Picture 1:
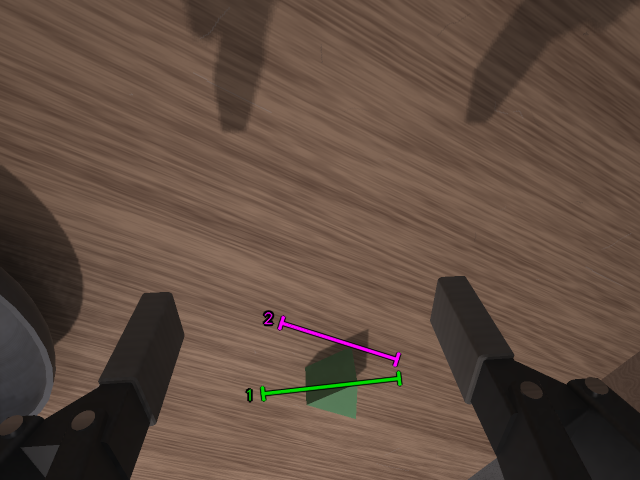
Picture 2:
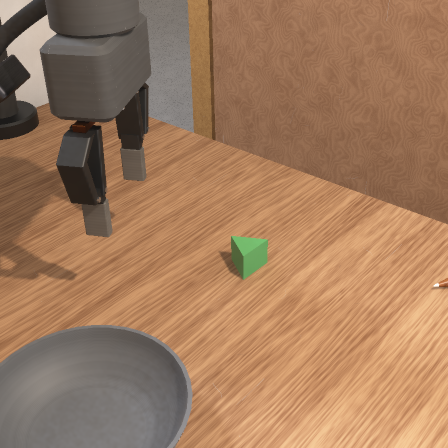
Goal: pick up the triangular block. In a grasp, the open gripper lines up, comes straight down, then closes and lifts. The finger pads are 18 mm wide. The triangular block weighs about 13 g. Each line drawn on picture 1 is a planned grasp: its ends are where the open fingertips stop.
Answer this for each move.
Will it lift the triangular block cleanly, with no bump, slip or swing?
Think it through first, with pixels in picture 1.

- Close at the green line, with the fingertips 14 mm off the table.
Open fingertips: [263, 393] and [399, 378]
Way in: clear.
The fingers overlap it by 13 mm from their tips.
Width at the pads: 29 mm
Once gripped, the pads press on it head-on.
Weight: about 13 g
Center of mass: [337, 383], 3 mm horizontally from the middle of where it's gripped
The pads can hold that.
Answer: Yes.
